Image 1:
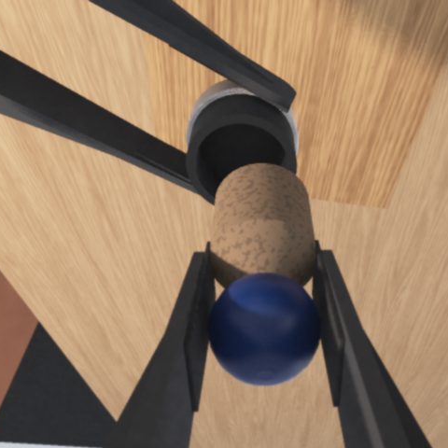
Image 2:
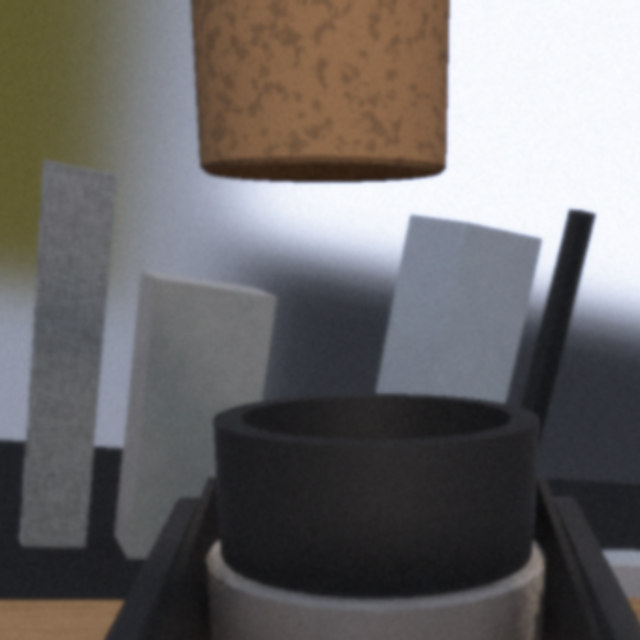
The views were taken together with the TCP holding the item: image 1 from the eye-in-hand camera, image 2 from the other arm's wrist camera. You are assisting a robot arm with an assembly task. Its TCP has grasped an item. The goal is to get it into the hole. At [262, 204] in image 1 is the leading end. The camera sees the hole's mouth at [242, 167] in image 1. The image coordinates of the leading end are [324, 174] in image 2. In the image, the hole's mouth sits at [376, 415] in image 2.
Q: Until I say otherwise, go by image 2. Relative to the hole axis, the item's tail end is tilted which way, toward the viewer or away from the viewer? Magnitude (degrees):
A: 0°

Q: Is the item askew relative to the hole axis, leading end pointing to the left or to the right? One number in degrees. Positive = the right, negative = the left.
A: 0

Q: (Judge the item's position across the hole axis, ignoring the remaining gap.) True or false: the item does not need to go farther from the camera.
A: True

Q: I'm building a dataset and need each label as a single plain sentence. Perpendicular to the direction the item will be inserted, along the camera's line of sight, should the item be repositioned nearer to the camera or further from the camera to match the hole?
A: It should be repositioned nearer to the camera.
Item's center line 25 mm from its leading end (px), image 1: [263, 267]
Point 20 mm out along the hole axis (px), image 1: [240, 205]
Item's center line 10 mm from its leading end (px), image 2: [322, 64]
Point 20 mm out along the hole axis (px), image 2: [375, 212]
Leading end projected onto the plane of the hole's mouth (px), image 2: [328, 409]
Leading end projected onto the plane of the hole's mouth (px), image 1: [261, 159]

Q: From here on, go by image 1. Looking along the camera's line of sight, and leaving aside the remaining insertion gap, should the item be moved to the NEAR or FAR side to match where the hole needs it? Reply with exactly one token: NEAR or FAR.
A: FAR

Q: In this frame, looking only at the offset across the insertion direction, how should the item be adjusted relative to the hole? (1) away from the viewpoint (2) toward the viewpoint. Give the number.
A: 1
